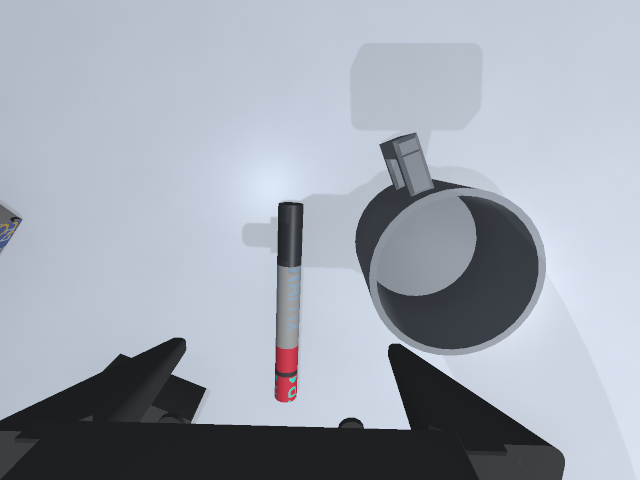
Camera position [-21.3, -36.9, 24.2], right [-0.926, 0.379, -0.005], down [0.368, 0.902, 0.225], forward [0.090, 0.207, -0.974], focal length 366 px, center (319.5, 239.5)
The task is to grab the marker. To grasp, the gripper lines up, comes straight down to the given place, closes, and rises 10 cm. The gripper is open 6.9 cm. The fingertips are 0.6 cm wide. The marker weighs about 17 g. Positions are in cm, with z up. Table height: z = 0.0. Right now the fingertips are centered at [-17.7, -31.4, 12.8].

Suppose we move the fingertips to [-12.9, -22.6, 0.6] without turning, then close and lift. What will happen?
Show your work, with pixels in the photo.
Open fingertips: [241, 384] and [336, 387]
Their height above the table: 0.6 cm
Way in: clear.
The fingers overlap it by 1.0 cm from their tips.
Width at the pads: 1.5 cm
Once gripped, the pads press on it head-on.
Weight: about 17 g
Center of mass: [288, 305], 6.4 cm horizontally from the middle of where it's gripped
The pads can hold that.
Answer: It's held firmly, and lifts cleanly.

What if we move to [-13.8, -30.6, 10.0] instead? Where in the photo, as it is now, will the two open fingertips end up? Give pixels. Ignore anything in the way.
[137, 358] and [297, 362]
